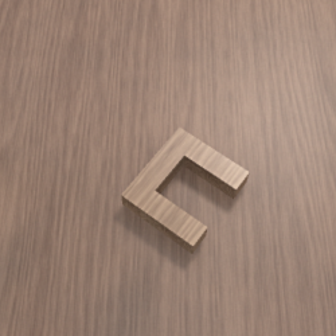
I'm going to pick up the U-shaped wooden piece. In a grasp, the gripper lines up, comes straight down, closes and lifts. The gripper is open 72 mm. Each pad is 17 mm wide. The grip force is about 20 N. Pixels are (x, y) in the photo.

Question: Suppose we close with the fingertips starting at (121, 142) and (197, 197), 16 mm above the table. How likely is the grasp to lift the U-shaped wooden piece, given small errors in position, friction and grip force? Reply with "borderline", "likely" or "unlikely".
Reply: borderline
